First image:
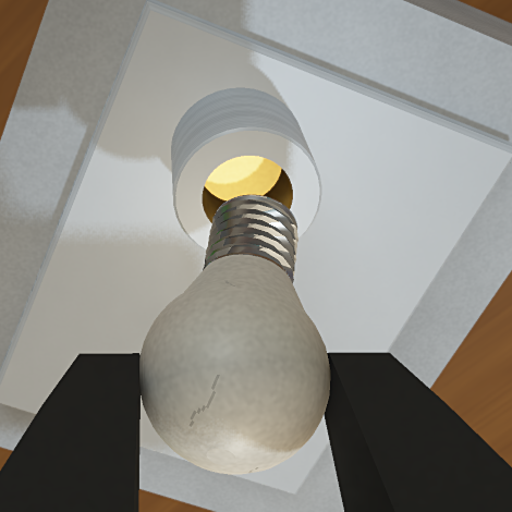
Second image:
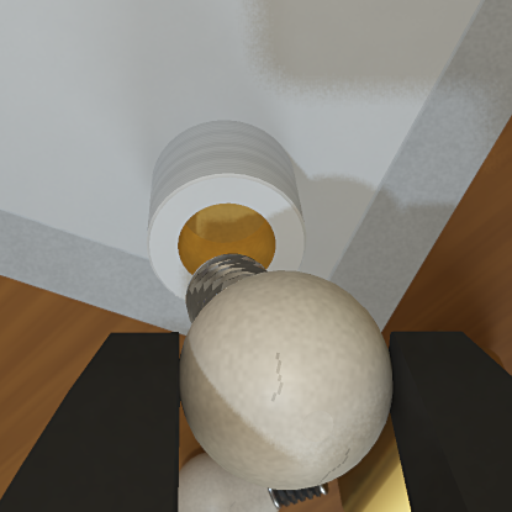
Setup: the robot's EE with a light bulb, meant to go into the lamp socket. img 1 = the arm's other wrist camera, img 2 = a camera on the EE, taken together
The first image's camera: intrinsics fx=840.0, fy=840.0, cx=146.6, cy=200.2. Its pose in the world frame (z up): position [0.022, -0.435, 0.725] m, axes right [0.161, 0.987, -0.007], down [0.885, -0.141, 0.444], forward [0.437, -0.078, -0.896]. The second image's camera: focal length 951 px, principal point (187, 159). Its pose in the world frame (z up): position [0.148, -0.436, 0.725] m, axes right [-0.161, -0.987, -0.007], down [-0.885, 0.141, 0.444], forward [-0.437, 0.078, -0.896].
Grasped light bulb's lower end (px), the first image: (255, 224)
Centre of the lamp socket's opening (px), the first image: (247, 197)
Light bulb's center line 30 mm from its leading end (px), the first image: (228, 406)
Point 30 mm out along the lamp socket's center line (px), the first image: (273, 310)
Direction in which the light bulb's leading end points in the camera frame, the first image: [0.19, -0.65, 0.73]
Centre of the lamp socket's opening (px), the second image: (226, 246)
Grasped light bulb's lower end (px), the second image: (229, 295)
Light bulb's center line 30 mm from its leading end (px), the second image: (296, 395)
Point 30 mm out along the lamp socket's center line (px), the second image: (234, 389)
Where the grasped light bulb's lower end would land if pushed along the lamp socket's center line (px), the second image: (226, 252)
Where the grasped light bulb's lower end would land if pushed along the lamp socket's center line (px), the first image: (247, 191)
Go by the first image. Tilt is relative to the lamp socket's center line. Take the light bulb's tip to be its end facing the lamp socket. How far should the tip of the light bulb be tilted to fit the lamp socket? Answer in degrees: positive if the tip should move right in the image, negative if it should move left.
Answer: -14°
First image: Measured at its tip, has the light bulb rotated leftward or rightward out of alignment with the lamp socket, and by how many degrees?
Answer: Rightward, 14°
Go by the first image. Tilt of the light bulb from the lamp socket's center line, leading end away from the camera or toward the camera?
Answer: Toward
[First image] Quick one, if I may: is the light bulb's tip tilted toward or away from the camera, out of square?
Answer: Toward
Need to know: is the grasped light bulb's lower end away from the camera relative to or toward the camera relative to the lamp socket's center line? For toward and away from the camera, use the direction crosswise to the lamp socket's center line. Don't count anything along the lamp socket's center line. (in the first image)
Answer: Toward
